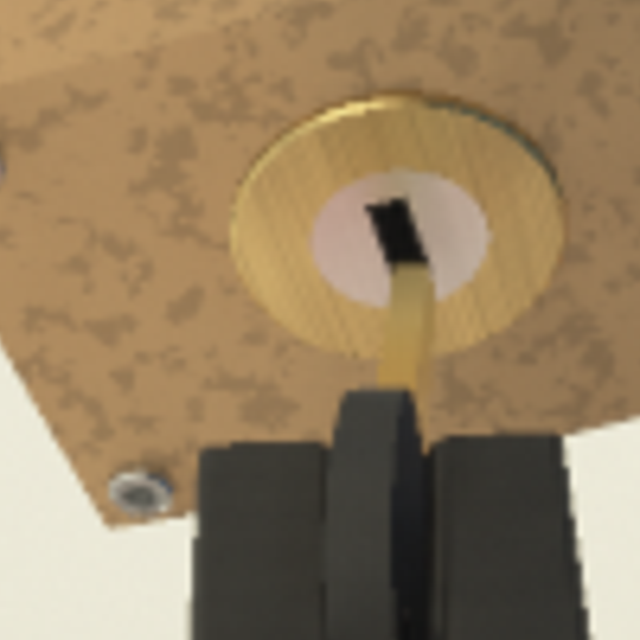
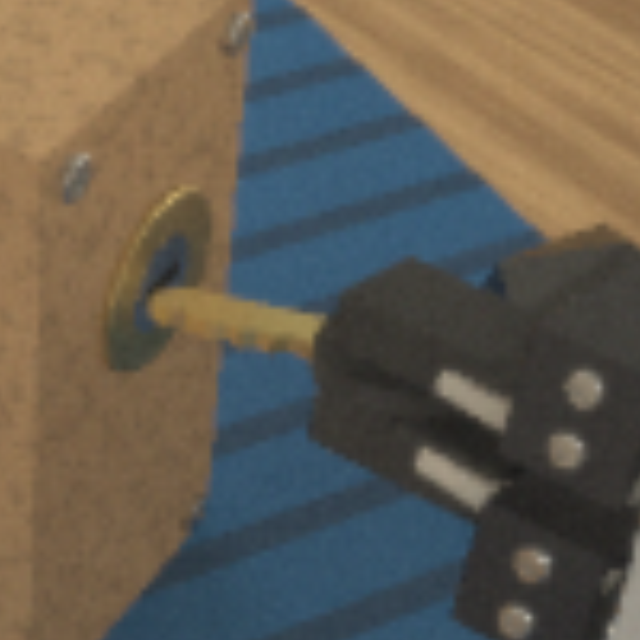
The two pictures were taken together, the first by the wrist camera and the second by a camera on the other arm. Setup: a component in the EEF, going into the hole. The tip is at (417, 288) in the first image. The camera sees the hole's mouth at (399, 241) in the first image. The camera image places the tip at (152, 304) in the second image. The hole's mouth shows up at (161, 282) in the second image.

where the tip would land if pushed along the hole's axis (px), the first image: (416, 278)
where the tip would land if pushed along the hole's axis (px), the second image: (145, 300)
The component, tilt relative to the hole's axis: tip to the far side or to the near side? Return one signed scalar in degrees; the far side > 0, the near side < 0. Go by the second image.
-5
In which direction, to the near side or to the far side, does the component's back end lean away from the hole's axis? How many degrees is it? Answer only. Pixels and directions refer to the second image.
far side, 5°
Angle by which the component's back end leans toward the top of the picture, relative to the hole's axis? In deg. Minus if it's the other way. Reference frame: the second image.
10
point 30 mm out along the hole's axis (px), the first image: (421, 541)
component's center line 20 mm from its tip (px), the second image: (301, 337)
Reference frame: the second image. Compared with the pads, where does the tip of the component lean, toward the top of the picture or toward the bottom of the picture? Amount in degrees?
down, 6°
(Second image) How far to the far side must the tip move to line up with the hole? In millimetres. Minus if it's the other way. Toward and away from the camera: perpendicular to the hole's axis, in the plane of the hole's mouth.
3
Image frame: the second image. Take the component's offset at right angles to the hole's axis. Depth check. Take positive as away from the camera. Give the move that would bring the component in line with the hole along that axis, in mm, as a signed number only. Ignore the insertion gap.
+3
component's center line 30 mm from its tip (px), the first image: (388, 540)
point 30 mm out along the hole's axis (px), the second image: (367, 369)
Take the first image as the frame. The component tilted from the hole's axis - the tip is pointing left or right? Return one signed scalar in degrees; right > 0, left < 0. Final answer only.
6
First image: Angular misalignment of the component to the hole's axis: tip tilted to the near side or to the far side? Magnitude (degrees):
far side, 10°
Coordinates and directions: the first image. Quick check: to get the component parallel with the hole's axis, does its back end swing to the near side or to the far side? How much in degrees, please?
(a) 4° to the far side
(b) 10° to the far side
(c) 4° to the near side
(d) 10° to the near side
b
